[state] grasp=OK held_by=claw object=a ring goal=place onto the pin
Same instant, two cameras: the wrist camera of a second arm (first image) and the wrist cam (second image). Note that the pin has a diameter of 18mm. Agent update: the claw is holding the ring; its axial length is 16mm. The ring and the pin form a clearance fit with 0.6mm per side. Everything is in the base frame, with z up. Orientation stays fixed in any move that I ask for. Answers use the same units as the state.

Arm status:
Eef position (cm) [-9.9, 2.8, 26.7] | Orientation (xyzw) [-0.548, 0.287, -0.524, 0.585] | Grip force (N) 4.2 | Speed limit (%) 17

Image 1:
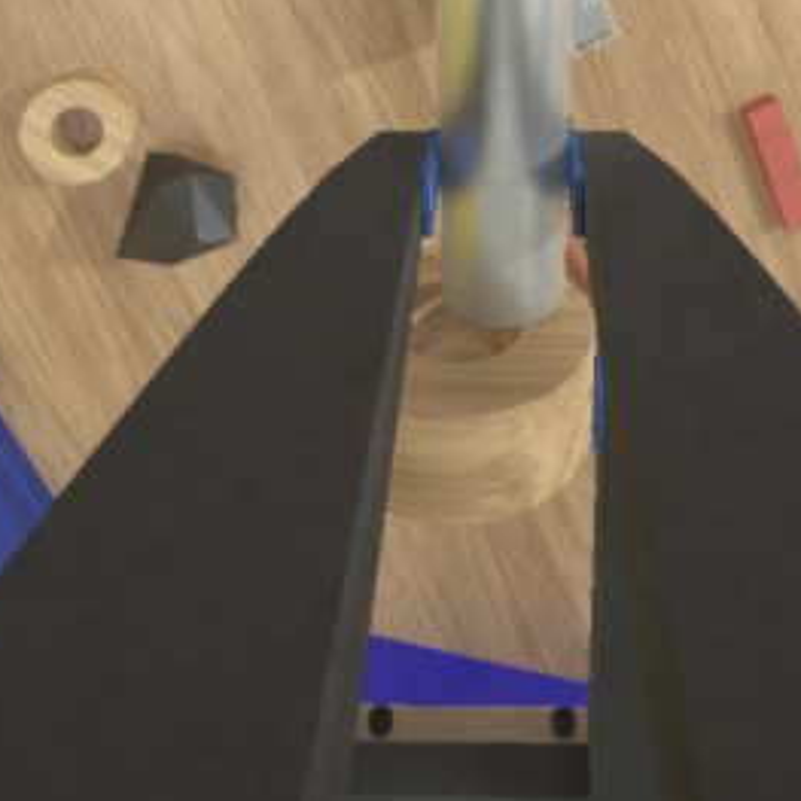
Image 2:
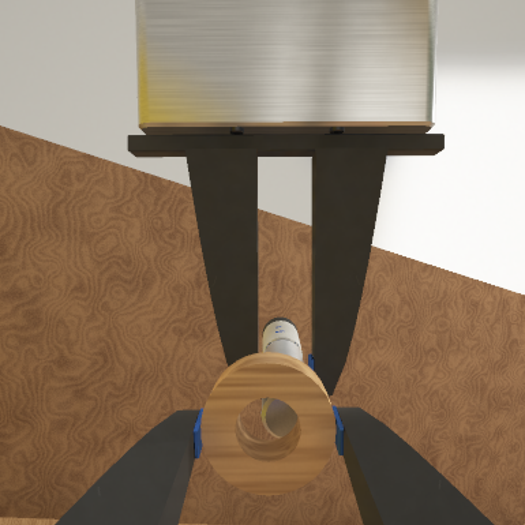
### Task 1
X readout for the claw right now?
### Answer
-9.9 cm
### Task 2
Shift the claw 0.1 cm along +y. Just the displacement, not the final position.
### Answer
[0.0, 0.1, 0.0]
